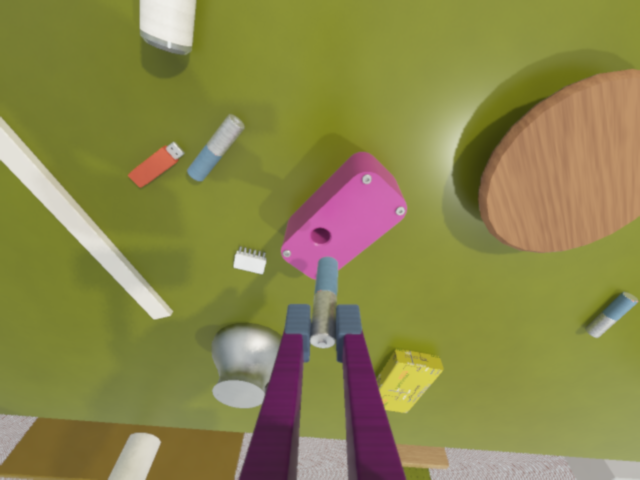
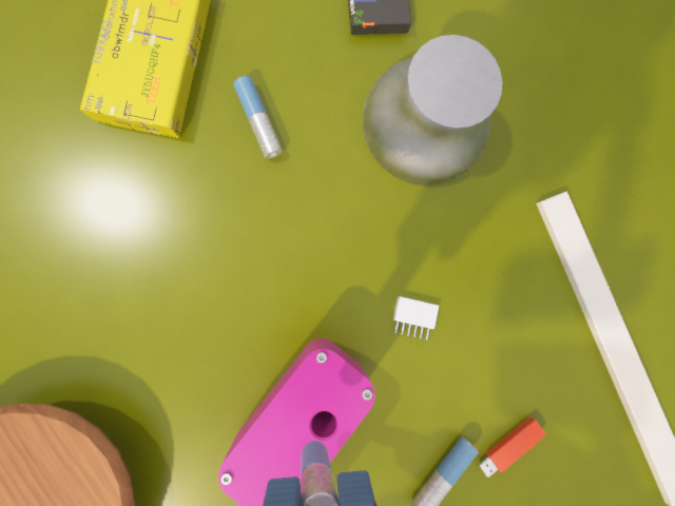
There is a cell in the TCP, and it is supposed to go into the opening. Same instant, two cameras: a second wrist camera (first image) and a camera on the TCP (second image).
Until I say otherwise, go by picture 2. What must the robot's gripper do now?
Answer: Swing the cell's back end 2.0 degrees to the left and 5.9 degrees further from the camera, pivoting on its tip. Move the cell 0.0047 m to the right and 0.0010 m nearer to the camera. Then slide it straight in.

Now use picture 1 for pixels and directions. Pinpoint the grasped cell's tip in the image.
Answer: x=327, y=263

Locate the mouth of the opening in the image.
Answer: x=320, y=236

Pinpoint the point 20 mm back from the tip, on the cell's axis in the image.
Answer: x=325, y=294

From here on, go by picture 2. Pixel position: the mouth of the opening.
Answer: x=324, y=425

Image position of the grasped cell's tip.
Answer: x=314, y=455

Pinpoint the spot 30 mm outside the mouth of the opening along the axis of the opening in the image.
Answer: x=326, y=456

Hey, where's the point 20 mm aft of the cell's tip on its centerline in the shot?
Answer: x=316, y=477

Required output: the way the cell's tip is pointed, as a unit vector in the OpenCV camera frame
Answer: [-0.10, 0.18, 0.98]

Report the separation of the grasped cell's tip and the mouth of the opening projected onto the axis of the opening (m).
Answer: 0.0257

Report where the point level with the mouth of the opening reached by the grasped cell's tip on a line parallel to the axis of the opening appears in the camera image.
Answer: x=313, y=428

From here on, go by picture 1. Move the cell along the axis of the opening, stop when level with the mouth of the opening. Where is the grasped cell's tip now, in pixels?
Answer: x=328, y=235
